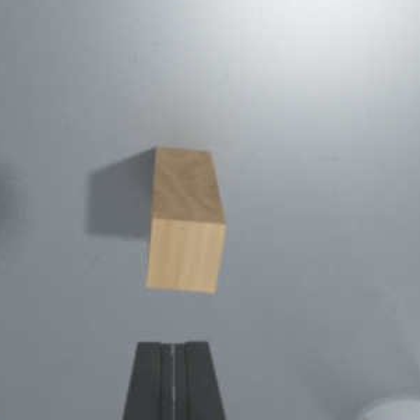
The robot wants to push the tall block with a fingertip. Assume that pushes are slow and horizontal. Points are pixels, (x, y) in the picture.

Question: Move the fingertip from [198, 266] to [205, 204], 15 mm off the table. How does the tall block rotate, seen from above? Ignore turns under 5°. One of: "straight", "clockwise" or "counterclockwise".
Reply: counterclockwise
